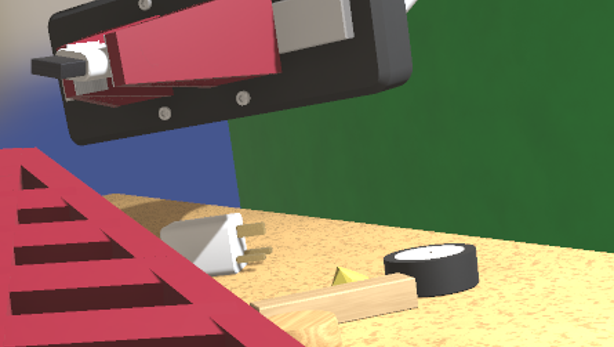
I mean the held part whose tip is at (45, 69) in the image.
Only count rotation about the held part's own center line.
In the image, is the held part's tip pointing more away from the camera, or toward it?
toward

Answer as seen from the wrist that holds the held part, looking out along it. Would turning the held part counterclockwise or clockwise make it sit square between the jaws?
clockwise
